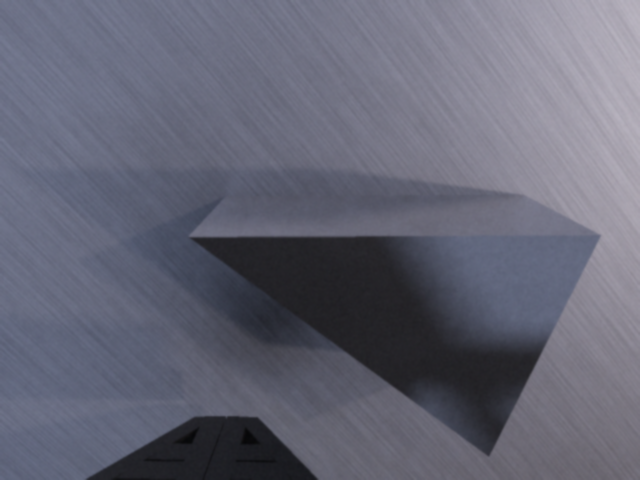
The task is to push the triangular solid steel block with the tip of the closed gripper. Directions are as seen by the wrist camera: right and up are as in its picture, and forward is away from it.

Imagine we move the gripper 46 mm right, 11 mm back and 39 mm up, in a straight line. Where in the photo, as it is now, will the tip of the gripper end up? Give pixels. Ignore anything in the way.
(535, 190)

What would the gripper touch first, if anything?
The triangular solid steel block

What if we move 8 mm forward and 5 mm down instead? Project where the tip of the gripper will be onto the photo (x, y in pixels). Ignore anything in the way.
(234, 443)

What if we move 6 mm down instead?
(227, 466)

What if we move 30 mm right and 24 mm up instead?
(411, 284)

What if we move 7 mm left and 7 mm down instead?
(184, 477)
